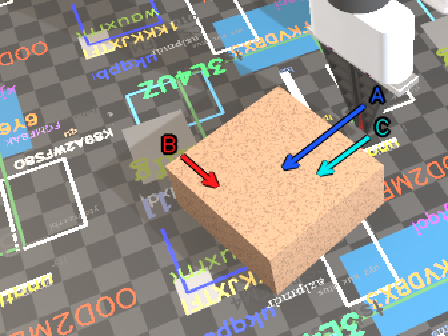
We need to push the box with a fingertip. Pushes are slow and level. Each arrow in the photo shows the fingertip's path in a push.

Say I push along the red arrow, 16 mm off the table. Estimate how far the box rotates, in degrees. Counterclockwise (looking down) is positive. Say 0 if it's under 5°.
13
